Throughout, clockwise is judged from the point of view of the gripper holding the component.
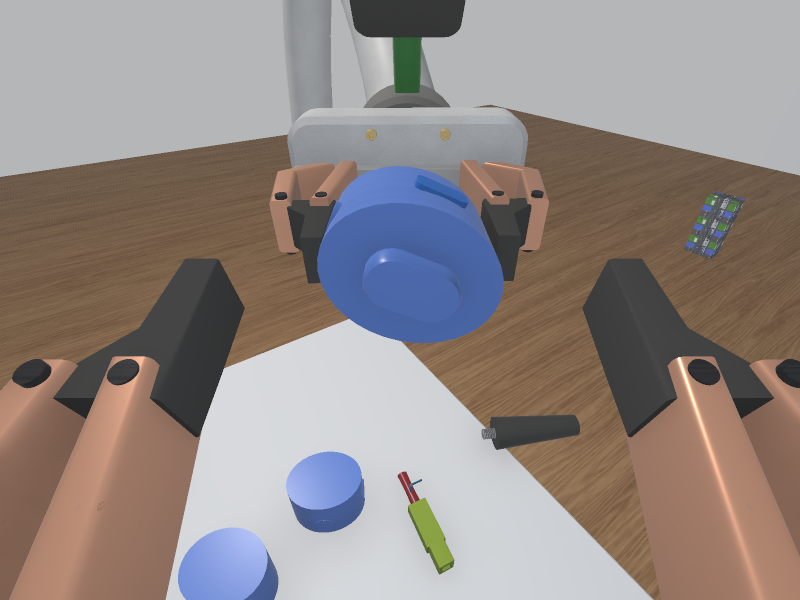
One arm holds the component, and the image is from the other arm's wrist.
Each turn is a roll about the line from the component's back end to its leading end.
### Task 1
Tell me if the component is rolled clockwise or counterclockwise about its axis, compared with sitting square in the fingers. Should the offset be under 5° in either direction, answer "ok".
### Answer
counterclockwise
